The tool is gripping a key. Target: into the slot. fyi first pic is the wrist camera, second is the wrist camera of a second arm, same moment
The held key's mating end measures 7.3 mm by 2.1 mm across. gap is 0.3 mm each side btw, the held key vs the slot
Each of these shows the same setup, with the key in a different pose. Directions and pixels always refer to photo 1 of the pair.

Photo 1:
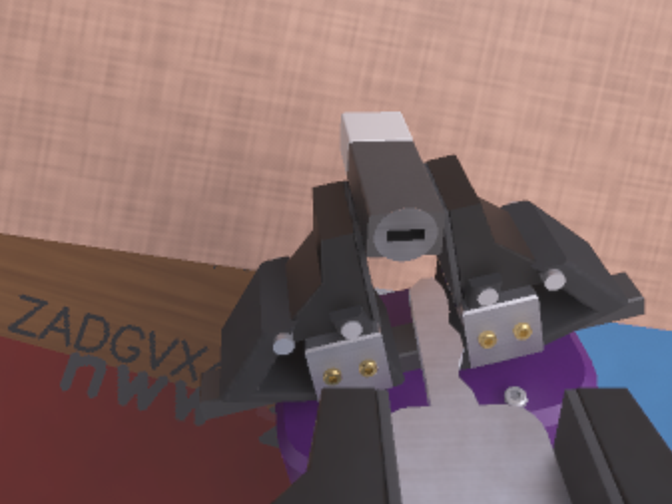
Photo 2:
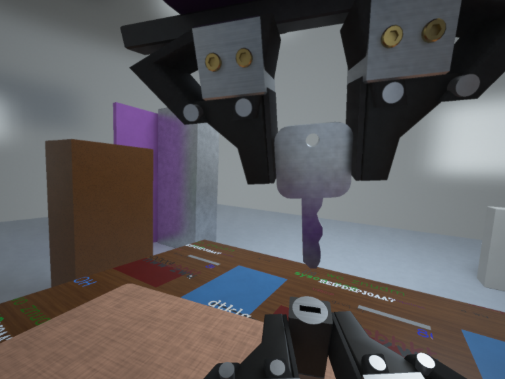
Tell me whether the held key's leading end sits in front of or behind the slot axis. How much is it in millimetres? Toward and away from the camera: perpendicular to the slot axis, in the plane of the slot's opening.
2.9 mm in front

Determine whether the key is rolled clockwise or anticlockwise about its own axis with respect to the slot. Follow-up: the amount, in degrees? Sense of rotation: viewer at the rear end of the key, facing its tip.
2° anticlockwise

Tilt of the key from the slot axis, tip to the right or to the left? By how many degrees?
5° right

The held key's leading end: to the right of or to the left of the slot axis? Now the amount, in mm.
0.9 mm right

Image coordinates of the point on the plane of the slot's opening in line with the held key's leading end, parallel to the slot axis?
(406, 223)

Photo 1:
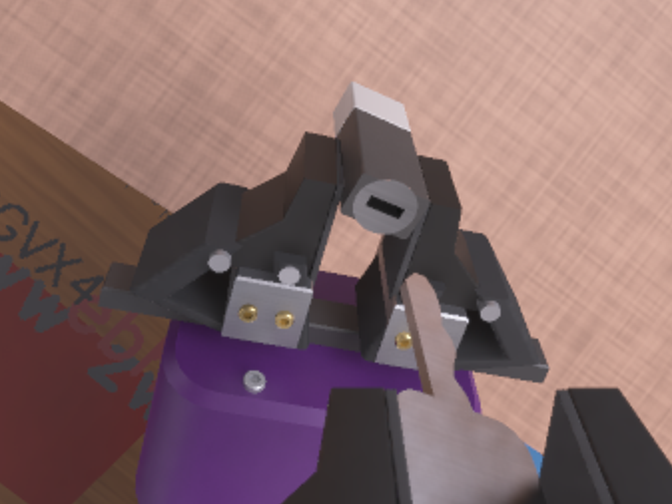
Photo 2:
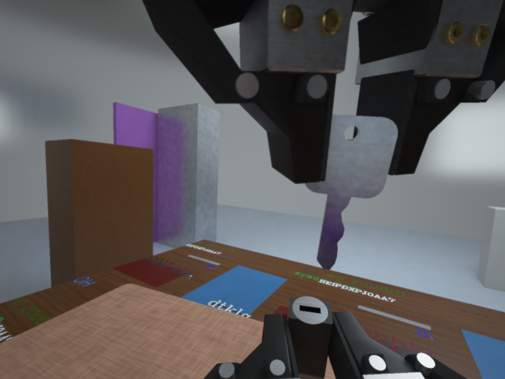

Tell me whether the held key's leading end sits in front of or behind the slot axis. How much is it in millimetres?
2.3 mm behind

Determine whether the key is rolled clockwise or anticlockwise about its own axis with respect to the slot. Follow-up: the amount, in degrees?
2° clockwise

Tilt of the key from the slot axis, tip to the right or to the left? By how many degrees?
2° left

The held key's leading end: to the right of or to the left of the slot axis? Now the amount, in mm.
3.4 mm right

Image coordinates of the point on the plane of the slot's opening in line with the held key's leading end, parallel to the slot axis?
(403, 213)

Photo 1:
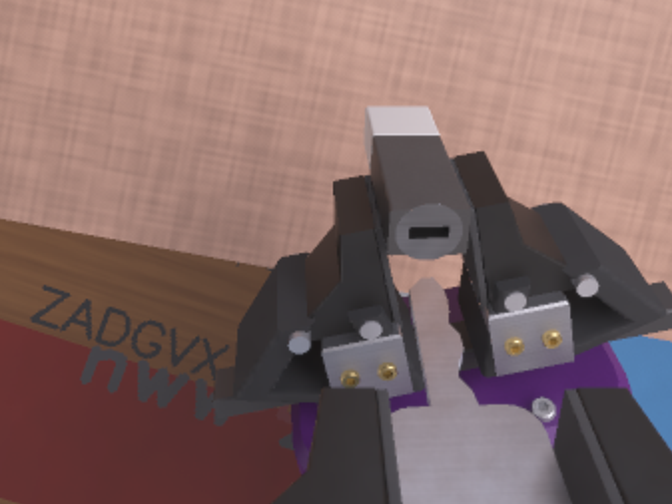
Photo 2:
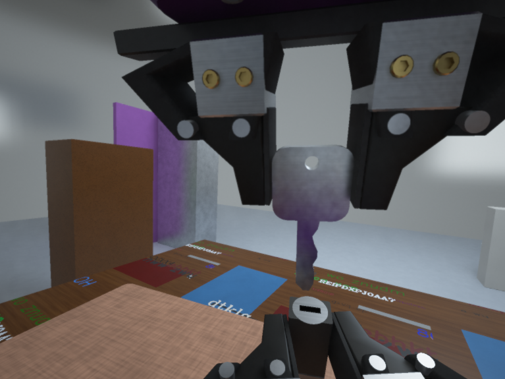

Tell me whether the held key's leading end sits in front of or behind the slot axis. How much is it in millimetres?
1.2 mm behind

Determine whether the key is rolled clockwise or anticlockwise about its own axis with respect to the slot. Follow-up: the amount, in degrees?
2° anticlockwise

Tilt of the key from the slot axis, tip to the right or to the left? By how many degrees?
2° right

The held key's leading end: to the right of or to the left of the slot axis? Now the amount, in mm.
3.0 mm left

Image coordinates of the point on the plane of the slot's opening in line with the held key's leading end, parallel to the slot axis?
(415, 241)
